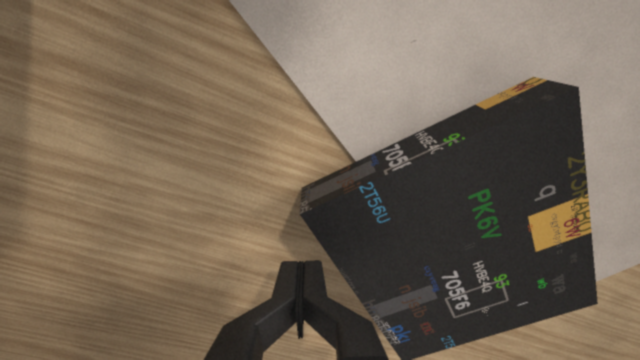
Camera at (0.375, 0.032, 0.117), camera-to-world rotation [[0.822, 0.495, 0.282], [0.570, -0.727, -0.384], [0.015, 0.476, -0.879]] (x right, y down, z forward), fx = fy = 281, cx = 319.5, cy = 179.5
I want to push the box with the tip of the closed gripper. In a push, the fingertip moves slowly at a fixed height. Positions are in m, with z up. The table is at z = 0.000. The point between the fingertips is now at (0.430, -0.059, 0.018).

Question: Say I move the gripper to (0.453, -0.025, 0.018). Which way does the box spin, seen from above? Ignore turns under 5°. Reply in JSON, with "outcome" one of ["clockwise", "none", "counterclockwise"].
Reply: {"outcome": "clockwise"}
